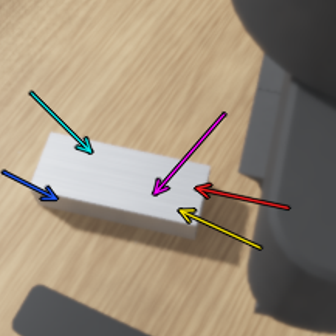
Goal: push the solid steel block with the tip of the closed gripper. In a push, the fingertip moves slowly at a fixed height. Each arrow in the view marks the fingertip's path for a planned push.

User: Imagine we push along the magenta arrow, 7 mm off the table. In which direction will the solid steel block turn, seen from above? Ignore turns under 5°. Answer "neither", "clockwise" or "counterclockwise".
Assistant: clockwise
